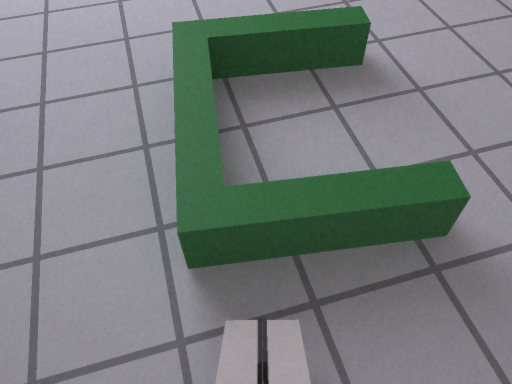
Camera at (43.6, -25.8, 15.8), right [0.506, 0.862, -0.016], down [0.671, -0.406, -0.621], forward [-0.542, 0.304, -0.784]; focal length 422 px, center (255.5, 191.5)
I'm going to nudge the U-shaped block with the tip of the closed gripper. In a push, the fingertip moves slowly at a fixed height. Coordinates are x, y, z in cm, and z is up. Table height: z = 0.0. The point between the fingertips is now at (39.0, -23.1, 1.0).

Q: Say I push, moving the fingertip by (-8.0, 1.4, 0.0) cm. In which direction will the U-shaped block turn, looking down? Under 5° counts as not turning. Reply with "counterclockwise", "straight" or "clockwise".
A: clockwise
